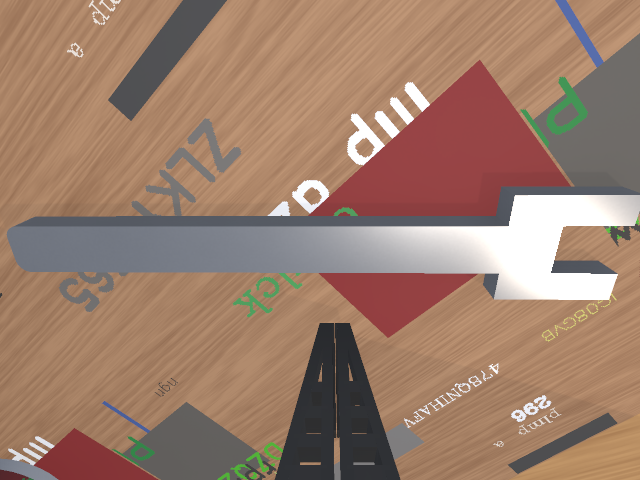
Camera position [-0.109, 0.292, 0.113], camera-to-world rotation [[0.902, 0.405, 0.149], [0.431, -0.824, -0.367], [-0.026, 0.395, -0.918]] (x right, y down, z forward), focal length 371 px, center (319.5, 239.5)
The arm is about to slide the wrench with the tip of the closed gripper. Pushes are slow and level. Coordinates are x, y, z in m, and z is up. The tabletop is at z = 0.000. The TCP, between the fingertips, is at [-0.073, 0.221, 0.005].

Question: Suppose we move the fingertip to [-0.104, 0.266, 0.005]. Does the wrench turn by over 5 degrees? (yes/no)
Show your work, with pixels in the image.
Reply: The push goes from [334, 327] to [307, 173].
In the image, it goes mostly up.
The center of mass is at [339, 244].
The push's line passes left of the center of mass.
Pushing up, left of the center of mass, turns it clockwise.
Answer: yes

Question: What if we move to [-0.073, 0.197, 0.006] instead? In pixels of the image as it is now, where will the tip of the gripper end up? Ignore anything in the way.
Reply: [306, 375]

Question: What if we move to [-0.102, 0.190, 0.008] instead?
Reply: [225, 362]
